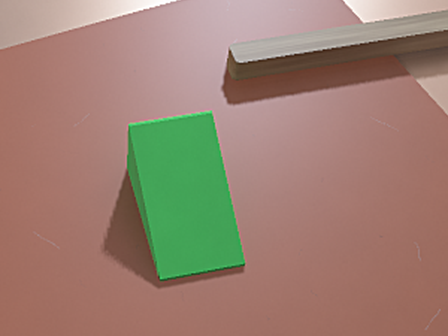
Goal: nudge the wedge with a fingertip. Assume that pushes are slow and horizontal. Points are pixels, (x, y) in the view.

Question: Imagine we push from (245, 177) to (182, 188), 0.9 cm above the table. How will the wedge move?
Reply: It slides along with almost no turn.
